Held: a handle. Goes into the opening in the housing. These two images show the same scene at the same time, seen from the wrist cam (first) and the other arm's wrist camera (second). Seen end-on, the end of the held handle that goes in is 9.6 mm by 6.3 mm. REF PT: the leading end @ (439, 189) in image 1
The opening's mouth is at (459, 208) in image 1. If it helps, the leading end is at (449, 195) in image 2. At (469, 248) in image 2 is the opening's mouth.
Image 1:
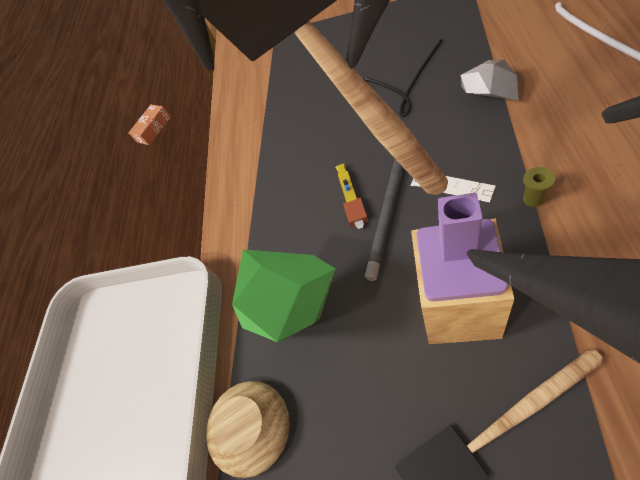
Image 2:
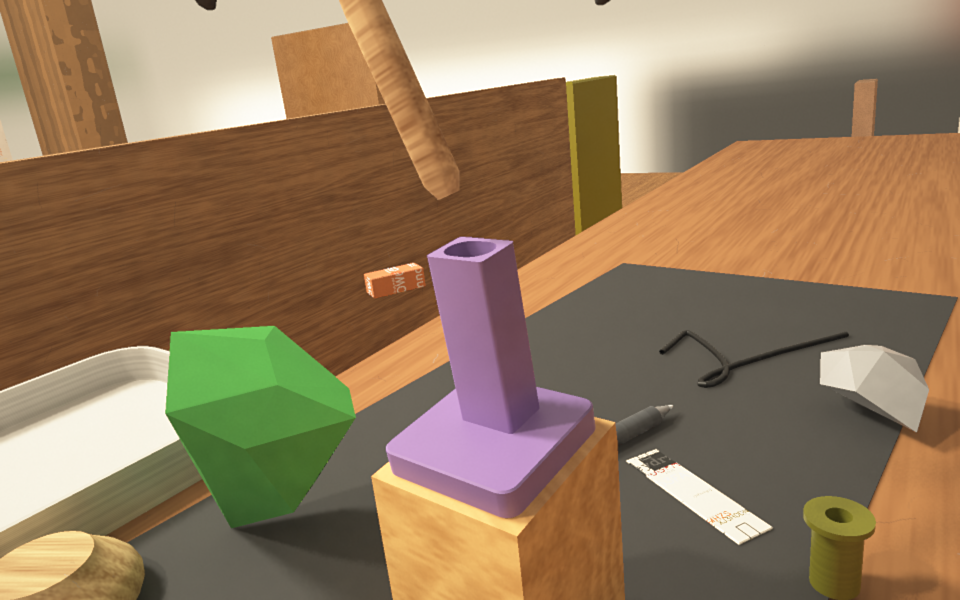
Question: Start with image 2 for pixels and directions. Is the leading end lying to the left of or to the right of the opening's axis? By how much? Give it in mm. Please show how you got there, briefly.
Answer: Leading end at (449, 195), opening at (469, 248)
Gap along the axis ≈ 11.0 mm
Pushed straight in, it lands at (457, 240)
Its miss has a component of 10.3 px left
Scale that way ≈ 4.34 px/mm
Offset = 10.3 / 4.34 = 2.4 mm
Answer: 2.4 mm left
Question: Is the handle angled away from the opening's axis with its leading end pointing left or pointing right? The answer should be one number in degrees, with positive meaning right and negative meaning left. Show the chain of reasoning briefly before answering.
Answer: Leading end at (449, 195)
30 mm back along its center line: (392, 71)
If it were straight, that would be at (422, 59)
The difference has a component of 32.9 px left
At about 4.58 px/mm, that's 32.9 / 4.58 = 7.2 mm
Its rear end leans asin(7.2 / 30) = 14° that way, so its leading end points right
Answer: +14
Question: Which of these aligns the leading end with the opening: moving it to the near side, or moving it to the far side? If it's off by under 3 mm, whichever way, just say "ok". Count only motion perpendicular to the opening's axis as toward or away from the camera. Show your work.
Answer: Image 2: leading end at (449, 195), opening at (469, 248)
Image 1: leading end at (439, 189), opening at (459, 208)
Let g be the gap along the axis, d the offset away from image 2's camera, and s the offset to the right in image 2
s ≈ -2.4 mm
In image 2 it looks 13.0 mm out along the axis: 0.95 g + 0.32 d = 13.0
In image 1 it looks -7.7 mm across the axis (right is positive): -0.8 d + 0.59 s = -7.7
Solving: g = 11.0 mm, d = 7.9 mm
Answer: near side
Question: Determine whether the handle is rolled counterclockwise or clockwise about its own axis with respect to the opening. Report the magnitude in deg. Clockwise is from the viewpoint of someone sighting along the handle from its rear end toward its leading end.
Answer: 4° counterclockwise
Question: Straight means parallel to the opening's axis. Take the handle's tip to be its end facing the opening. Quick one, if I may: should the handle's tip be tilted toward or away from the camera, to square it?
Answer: Away
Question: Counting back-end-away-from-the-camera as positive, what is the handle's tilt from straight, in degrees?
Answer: 14 degrees
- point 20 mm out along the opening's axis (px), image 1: (460, 183)
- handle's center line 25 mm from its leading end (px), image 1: (414, 159)
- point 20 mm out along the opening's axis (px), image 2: (453, 161)
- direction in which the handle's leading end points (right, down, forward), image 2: [0.41, 0.90, 0.14]
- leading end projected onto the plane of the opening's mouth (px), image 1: (440, 202)
